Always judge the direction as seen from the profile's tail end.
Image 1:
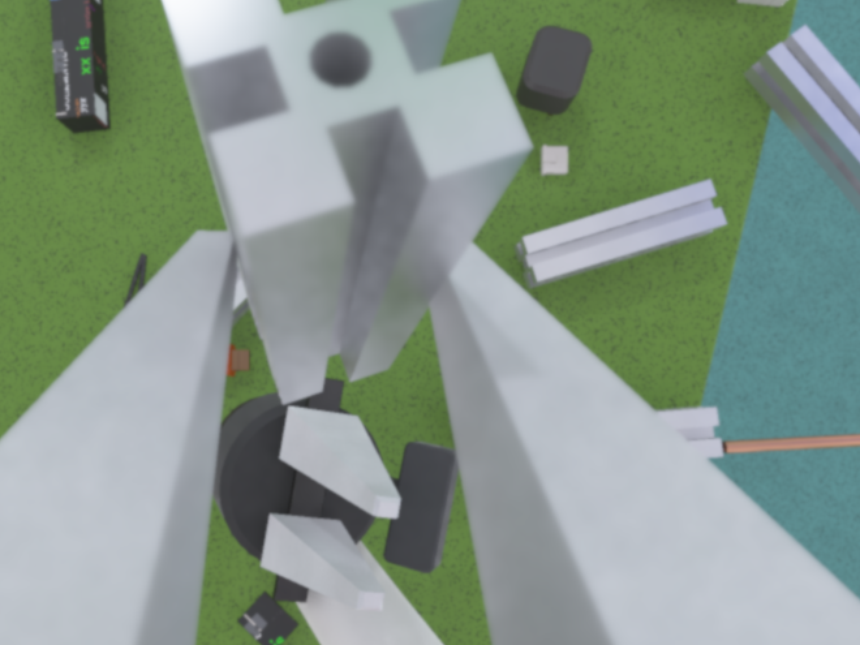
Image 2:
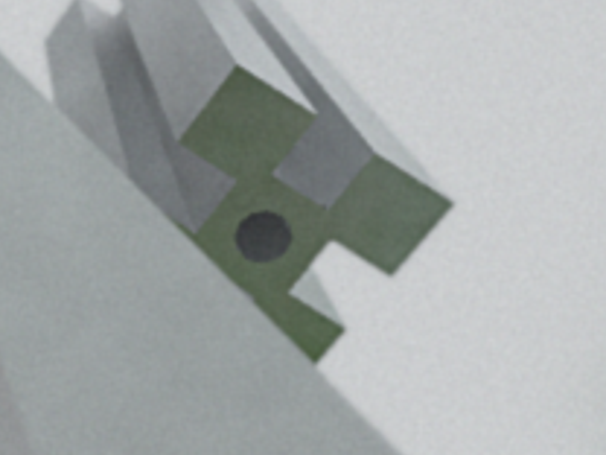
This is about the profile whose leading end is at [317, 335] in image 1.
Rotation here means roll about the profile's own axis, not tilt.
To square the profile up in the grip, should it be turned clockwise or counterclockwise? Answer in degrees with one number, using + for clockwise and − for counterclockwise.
19

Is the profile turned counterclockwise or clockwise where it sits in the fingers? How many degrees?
19° counterclockwise

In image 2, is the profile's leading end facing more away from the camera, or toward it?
toward

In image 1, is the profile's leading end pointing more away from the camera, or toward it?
away
